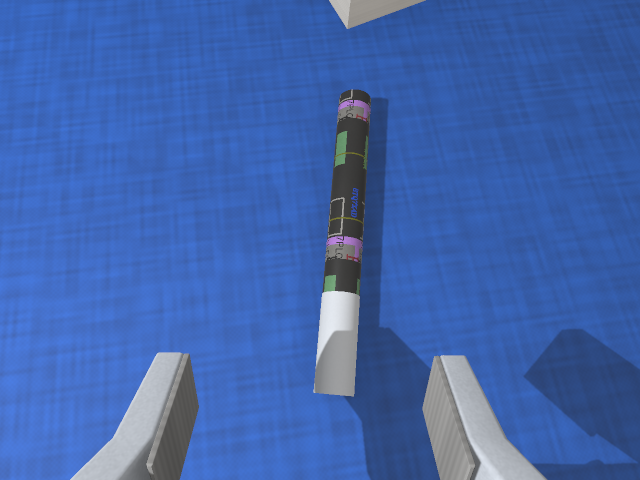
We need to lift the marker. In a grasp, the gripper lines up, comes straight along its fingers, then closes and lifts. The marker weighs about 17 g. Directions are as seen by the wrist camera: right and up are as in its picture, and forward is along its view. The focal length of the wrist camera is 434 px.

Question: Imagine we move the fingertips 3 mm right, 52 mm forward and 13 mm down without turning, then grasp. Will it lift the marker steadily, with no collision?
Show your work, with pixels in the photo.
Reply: Open fingertips: (240, 370) and (403, 371)
Their height above the table: 10 mm
Way in: clear.
The fingers overlap it by 10 mm from their tips.
Width at the pads: 16 mm
Once gripped, the pads press on it about 5° from head-on.
Weight: about 17 g
Center of mass: (345, 230)
The pads can hold that.
Answer: Yes

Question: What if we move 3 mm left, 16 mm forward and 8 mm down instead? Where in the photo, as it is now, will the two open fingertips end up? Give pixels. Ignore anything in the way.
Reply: (198, 389) and (405, 391)

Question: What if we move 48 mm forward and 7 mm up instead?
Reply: (230, 322) and (397, 324)
